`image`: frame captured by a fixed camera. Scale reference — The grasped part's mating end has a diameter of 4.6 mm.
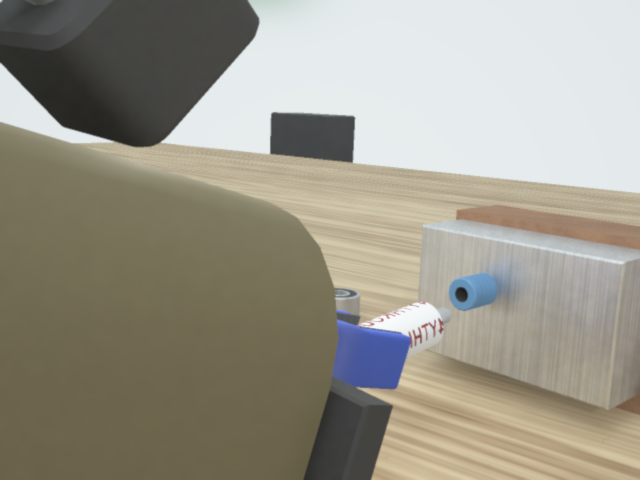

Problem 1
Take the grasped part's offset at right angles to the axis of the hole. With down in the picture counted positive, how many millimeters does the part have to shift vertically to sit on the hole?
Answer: -4.5 mm
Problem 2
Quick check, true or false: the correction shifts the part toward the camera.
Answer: False
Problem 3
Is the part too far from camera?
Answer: No
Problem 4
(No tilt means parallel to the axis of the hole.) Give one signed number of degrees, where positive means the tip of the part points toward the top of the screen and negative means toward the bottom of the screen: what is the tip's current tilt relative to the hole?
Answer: 5.5
